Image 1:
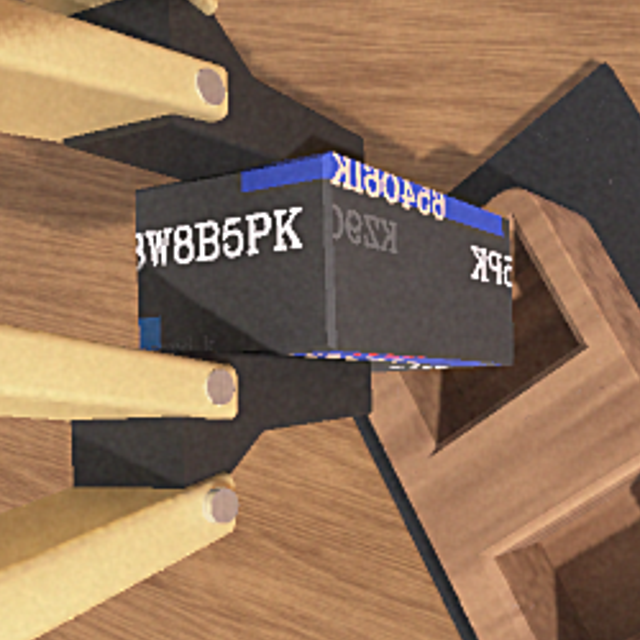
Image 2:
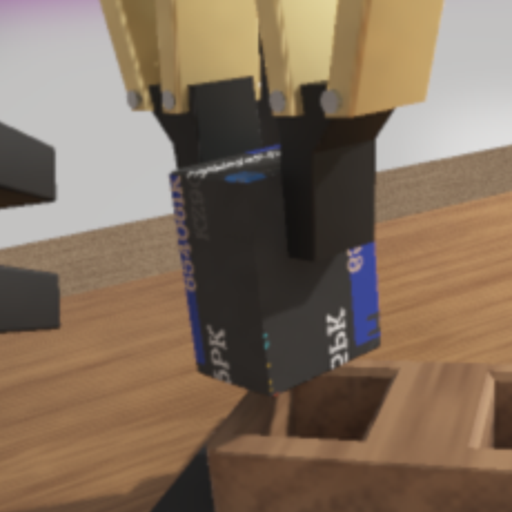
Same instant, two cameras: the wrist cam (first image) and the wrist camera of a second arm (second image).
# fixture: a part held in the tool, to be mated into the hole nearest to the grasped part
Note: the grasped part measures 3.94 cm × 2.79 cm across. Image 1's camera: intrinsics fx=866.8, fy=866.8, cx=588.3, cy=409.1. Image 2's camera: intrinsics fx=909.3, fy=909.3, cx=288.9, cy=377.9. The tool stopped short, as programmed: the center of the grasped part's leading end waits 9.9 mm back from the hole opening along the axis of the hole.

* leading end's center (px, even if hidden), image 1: (429, 300)
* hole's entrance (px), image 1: (469, 338)
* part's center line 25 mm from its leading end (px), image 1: (346, 286)
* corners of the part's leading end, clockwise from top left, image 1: (353, 246), (507, 225), (512, 360), (357, 369)
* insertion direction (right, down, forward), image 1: [0.41, -0.02, 0.91]
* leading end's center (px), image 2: (290, 361)
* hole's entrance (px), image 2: (321, 399)
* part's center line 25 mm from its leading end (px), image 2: (280, 268)
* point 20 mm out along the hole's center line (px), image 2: (315, 326)
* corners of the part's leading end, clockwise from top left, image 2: (202, 374), (306, 330), (376, 348), (271, 398)
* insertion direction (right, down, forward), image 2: [0.09, 0.92, 0.39]
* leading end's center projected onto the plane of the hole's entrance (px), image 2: (293, 396)
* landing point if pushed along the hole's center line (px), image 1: (456, 305)

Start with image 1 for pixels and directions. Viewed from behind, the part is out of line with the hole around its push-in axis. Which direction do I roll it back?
Counterclockwise

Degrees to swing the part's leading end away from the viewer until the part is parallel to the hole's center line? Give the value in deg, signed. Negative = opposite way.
0

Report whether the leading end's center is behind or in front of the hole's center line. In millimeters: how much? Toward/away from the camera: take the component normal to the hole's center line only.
4.3 mm behind

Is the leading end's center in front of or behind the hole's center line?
behind
